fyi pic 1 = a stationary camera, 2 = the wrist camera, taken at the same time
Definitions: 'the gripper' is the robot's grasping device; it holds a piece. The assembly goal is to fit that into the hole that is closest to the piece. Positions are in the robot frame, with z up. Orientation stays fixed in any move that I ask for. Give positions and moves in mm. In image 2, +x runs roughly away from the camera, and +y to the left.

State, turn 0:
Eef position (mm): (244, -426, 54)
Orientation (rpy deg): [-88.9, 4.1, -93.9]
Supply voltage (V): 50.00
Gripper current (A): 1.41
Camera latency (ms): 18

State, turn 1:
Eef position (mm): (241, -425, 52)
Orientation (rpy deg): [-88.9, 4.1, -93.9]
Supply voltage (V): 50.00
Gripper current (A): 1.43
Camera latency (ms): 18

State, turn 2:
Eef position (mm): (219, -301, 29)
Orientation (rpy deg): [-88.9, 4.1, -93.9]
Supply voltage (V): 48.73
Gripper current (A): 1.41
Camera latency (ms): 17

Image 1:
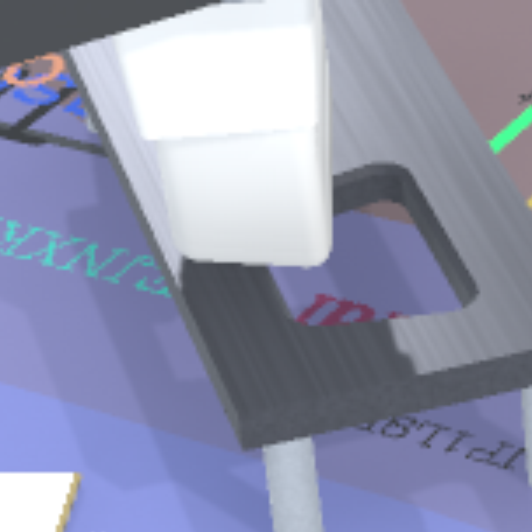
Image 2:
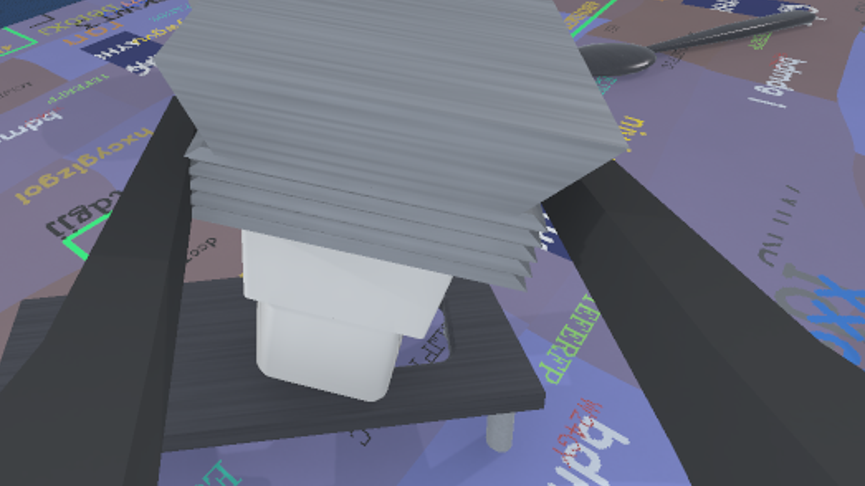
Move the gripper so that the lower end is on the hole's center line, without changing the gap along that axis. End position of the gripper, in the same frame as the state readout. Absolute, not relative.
(226, -314, 29)

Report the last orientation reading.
[-88.9, 4.1, -93.9]

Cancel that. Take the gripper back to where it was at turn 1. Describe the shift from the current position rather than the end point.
(22, -124, 23)
